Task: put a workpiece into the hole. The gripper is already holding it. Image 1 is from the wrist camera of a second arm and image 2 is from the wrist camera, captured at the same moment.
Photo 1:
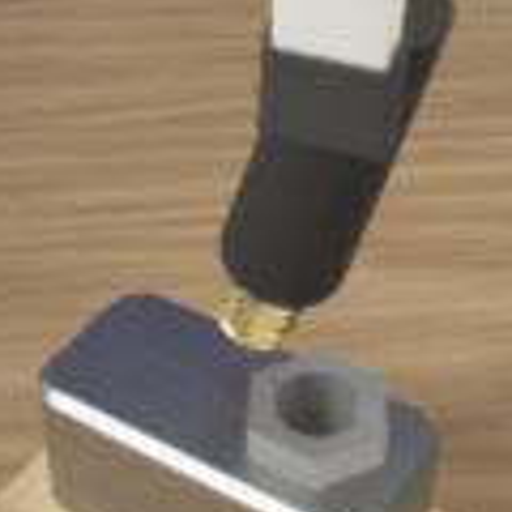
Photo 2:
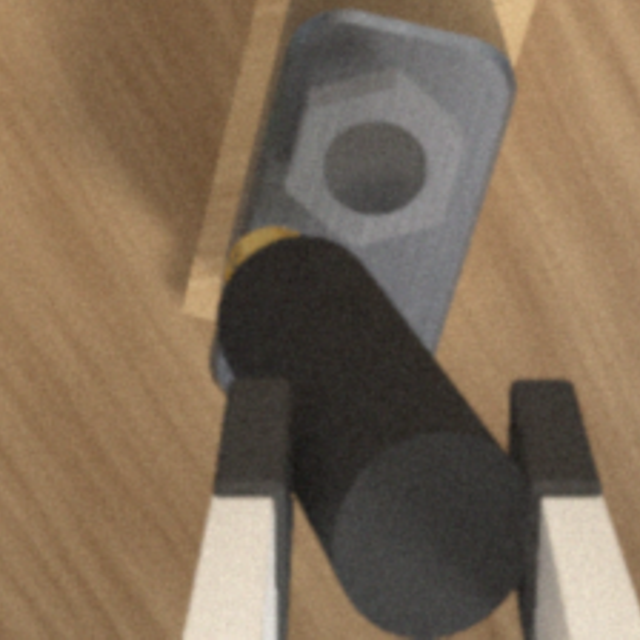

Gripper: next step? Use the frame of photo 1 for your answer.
Swing the workpiece's back end 12° left and 17° to the far side, pivoting on its leading end. Move the workpiece 12.3 mm right and 20.4 mm to the near side. Then push it straight in.
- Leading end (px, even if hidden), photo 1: (257, 315)
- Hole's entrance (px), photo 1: (318, 403)
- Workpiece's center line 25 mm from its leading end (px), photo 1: (286, 245)
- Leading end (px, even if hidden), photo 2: (271, 273)
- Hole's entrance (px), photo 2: (375, 168)
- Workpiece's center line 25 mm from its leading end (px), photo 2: (302, 322)
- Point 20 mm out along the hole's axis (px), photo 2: (377, 234)
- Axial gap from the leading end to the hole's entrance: 2.7 mm
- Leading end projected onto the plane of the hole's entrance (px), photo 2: (272, 264)
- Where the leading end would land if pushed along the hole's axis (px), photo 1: (257, 326)

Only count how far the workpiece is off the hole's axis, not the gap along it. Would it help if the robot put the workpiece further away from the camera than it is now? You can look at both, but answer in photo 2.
No

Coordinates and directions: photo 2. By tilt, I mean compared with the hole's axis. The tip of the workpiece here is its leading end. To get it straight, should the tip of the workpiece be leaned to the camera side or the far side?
Lean it 17° to the camera side.

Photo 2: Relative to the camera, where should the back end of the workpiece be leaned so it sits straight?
Away from the camera
